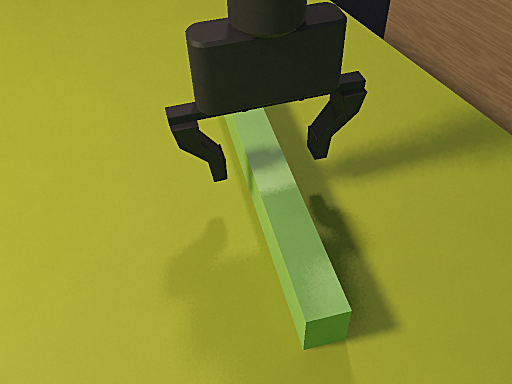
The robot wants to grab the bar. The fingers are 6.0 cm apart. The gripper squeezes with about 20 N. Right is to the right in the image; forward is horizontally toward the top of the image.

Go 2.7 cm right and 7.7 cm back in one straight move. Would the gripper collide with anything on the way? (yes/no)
no
